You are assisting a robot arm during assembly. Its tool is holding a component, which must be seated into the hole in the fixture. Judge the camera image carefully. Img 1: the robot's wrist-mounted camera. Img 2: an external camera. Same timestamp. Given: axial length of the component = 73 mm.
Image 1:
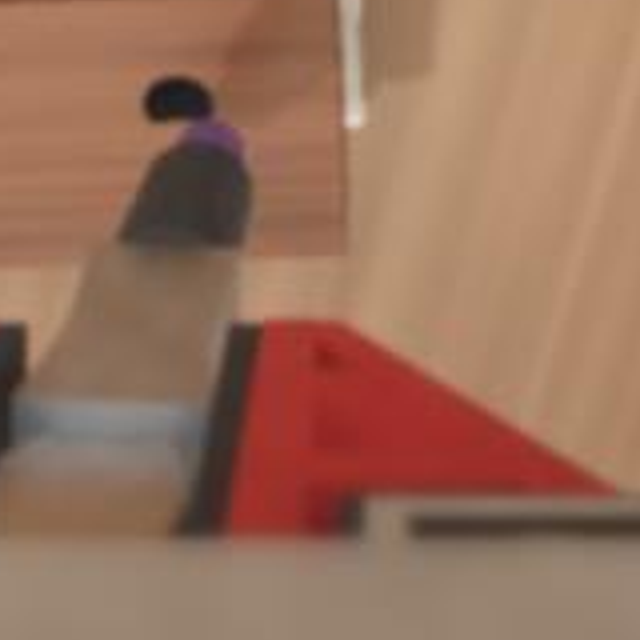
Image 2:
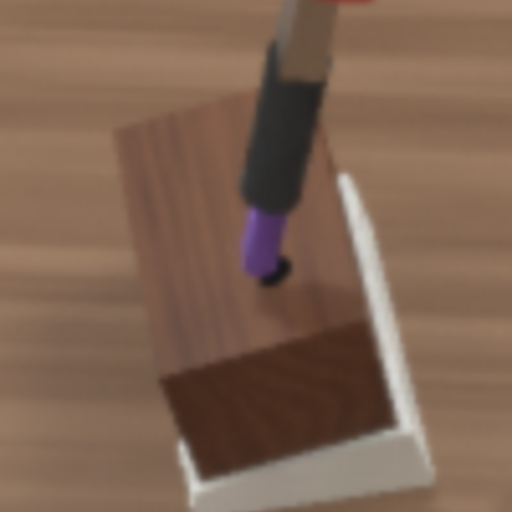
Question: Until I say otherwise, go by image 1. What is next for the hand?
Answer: Swing the component's tail end 4° to the right and 23° away from the viewer, pivoting on its leading end. Roll it 5° anticlockwise, as seen from its tail end. Shift the component 3.2 mm to the left and 0.7 mm toward the viewer. Then push it straight in.

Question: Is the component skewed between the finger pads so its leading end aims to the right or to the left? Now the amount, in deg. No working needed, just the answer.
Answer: 0°
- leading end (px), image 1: (211, 153)
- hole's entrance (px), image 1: (178, 105)
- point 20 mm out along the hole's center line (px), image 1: (157, 263)
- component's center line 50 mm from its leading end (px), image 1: (132, 384)
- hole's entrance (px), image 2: (269, 270)
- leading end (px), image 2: (254, 261)
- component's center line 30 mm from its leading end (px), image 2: (293, 82)
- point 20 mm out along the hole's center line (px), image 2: (233, 162)
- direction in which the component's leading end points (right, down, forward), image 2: [-0.17, 0.63, 0.76]
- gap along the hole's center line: 5.2 mm
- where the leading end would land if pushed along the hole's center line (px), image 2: (264, 288)
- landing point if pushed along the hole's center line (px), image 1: (215, 115)
